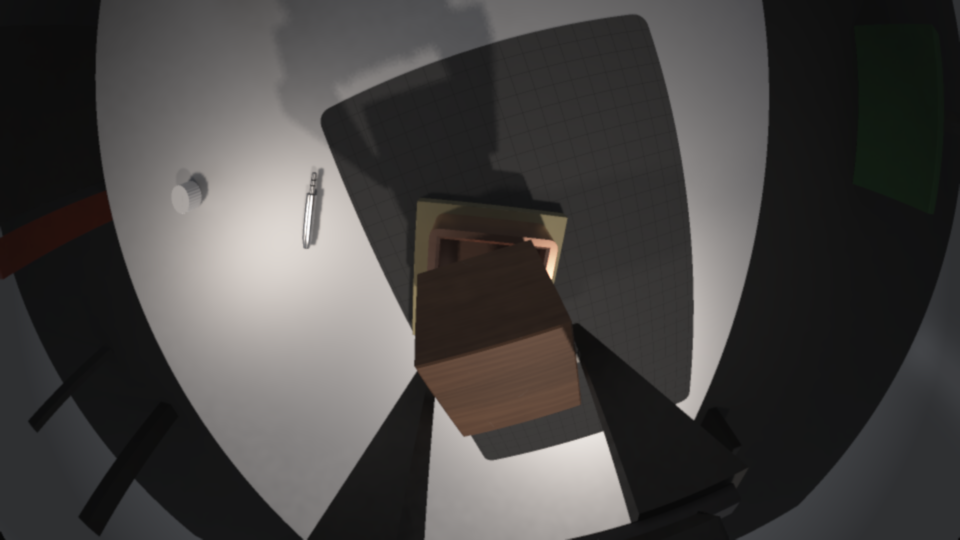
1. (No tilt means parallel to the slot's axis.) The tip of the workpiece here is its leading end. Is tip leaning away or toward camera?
toward
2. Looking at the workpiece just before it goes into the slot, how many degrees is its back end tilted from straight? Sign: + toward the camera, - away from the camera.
-10°
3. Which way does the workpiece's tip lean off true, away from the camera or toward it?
Toward
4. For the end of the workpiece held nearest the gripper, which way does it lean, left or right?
right
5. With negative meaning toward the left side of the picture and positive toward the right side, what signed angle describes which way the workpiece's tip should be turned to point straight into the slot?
+6°
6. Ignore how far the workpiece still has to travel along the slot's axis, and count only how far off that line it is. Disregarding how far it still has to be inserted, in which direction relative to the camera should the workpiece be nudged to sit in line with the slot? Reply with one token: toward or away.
away
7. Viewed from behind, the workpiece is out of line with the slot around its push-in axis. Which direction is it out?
Counterclockwise
